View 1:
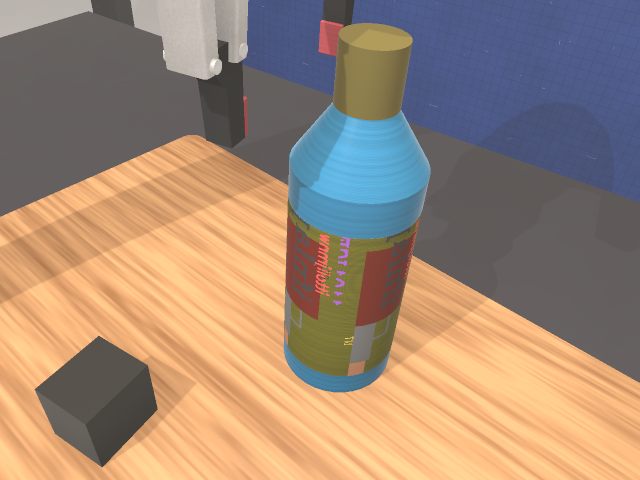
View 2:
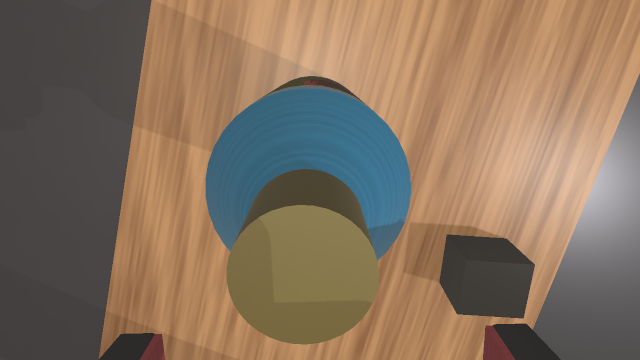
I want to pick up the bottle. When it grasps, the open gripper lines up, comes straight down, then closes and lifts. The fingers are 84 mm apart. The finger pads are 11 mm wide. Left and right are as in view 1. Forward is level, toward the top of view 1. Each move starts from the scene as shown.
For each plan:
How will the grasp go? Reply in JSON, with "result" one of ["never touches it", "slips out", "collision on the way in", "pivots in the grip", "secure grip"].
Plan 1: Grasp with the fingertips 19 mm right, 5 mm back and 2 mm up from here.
{"result": "slips out"}
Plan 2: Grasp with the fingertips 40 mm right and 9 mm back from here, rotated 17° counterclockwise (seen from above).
{"result": "secure grip"}
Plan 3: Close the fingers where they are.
{"result": "never touches it"}
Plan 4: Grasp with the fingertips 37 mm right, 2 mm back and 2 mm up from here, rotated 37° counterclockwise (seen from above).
{"result": "secure grip"}
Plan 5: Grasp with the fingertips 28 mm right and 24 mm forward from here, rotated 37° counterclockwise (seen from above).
{"result": "collision on the way in"}
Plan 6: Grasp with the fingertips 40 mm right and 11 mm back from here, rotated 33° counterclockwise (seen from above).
{"result": "secure grip"}
